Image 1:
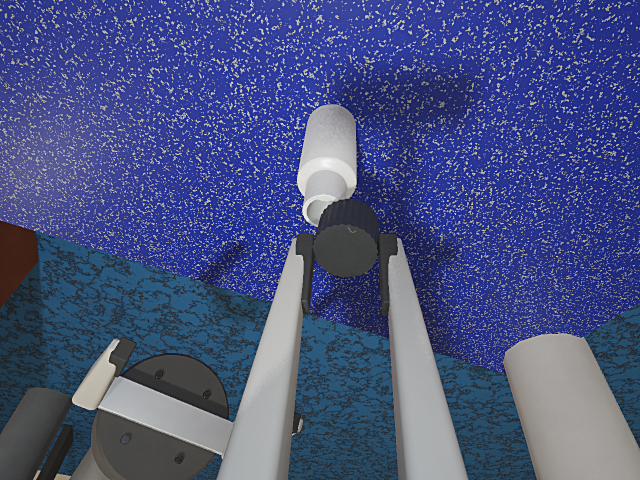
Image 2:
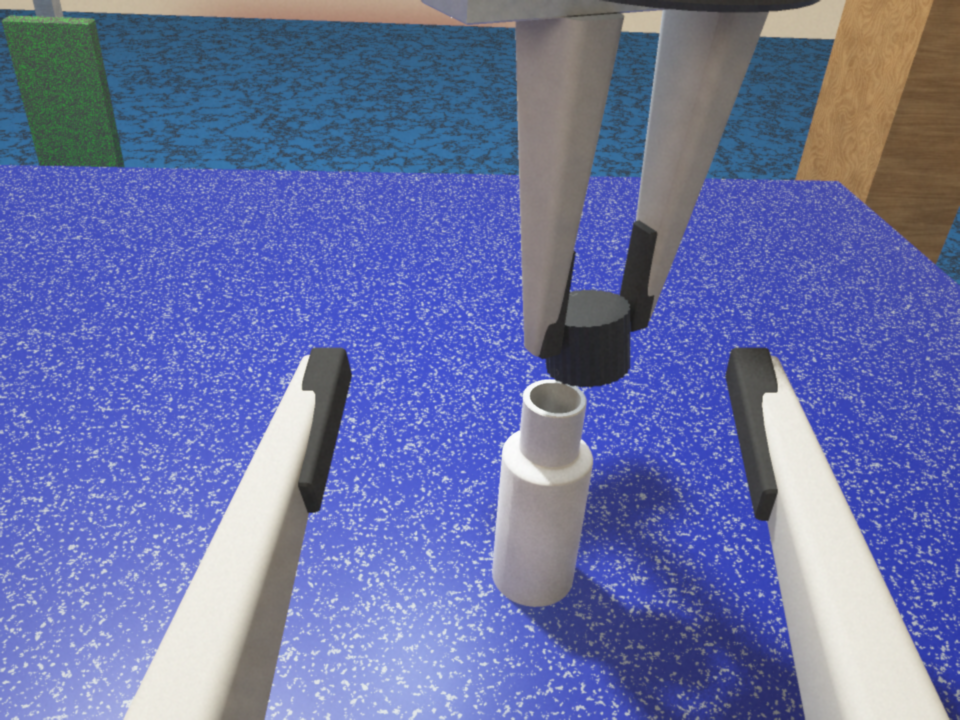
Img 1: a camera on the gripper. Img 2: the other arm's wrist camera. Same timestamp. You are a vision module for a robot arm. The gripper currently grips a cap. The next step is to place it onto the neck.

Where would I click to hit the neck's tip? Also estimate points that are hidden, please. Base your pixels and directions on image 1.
(324, 212)

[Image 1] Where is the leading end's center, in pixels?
(349, 224)

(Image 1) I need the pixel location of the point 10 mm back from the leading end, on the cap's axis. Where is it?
(347, 237)

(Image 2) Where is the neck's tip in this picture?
(555, 397)

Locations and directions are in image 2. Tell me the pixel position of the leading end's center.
(587, 365)

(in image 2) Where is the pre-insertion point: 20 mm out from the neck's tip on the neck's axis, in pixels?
(562, 343)

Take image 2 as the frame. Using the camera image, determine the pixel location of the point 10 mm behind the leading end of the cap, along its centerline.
(587, 337)

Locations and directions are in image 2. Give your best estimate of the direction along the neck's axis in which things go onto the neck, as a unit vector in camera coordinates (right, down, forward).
[-0.05, 0.83, 0.56]

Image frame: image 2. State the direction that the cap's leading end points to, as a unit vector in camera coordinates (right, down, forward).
[0.09, 0.87, 0.48]

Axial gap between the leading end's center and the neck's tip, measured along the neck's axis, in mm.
8 mm

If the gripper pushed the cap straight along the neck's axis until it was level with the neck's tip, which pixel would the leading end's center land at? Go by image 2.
(584, 387)

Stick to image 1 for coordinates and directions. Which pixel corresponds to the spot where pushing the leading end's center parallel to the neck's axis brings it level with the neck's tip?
(349, 212)

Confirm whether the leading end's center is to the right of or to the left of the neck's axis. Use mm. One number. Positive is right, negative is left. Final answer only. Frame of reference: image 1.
11

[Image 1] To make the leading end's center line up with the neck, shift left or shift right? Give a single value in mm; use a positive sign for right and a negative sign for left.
-11

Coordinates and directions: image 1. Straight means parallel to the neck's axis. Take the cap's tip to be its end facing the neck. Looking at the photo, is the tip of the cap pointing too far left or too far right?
It's pointing too far right.

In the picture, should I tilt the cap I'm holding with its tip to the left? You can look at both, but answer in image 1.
Yes

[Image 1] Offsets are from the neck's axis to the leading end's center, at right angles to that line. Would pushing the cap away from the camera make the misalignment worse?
No

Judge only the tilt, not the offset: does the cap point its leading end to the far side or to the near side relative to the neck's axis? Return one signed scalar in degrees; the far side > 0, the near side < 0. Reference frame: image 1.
8.5

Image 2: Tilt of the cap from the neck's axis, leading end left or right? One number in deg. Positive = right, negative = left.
8.9

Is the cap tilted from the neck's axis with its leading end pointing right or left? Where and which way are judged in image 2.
right
